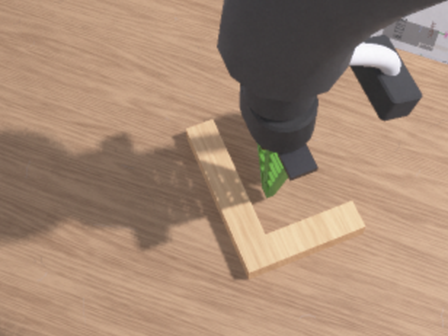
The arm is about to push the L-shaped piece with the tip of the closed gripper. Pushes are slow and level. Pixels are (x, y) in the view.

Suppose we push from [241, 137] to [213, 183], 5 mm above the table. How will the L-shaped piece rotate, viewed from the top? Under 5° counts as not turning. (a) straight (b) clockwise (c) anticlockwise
c
